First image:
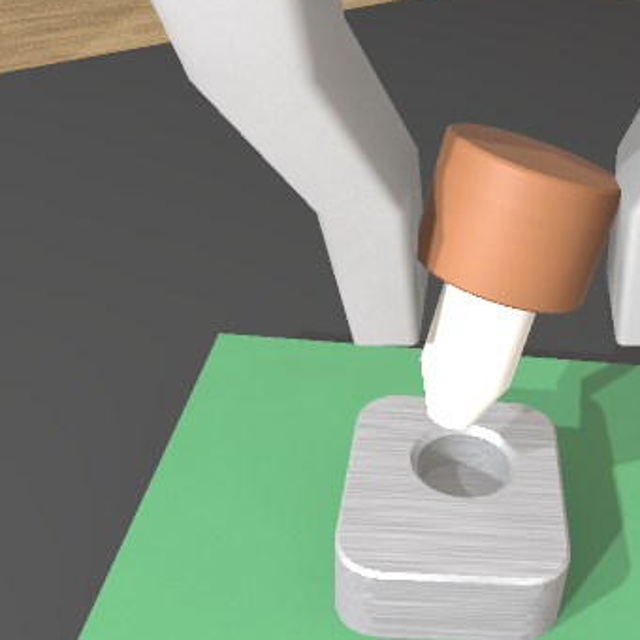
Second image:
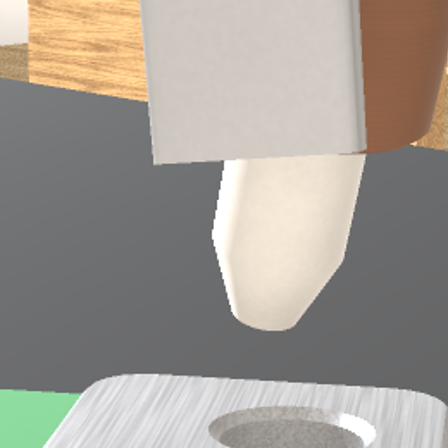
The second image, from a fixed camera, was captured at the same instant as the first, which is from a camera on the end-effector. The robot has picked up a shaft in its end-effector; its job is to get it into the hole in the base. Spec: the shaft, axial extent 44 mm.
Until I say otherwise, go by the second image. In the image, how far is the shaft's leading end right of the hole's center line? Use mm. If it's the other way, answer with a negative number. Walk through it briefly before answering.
Tip at (264, 314), hole at (292, 430)
Gap along the axis ≈ 12.3 mm
Pushed straight in, it lands at (261, 419)
Its miss has a component of 30.8 px left
Scale that way ≈ 8.91 px/mm
Offset = 30.8 / 8.91 = 3.5 mm
Answer: -3.5

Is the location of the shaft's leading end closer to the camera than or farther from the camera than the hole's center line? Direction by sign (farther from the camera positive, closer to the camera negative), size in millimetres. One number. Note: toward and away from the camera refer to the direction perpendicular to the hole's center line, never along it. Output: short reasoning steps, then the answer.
The second image: tip at (264, 314), hole at (292, 430)
The first image: tip at (450, 417), hole at (464, 459)
Let g be the gap along the axis, d the offset away from the second image's camera, and s the offset to the right in the second image
s ≈ -3.5 mm
In the second image it looks 12.8 mm out along the axis: 0.95 g + 0.31 d = 12.8
In the first image it looks -3.0 mm across the axis (right is positive): -0.99 d - 0.17 s = -3.0
Solving: g = 12.3 mm, d = 3.6 mm
Answer: 3.6

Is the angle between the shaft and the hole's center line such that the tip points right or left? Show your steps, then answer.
Tip at (264, 314)
10 mm back along its center line: (280, 233)
If it were straight, that would be at (266, 225)
The difference has a component of 13.7 px right
At about 9.19 px/mm, that's 13.7 / 9.19 = 1.5 mm
Its rear end leans asin(1.5 / 10) = 9° that way, so its tip points left
Answer: left

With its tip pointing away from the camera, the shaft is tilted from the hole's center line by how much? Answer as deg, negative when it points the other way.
13
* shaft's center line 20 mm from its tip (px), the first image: (487, 306)
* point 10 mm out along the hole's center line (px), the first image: (469, 414)
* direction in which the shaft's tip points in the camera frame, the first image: [-0.31, 0.87, 0.38]
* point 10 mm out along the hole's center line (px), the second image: (294, 344)
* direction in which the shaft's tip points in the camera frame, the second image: [-0.17, 0.83, 0.53]
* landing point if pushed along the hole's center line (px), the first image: (444, 473)
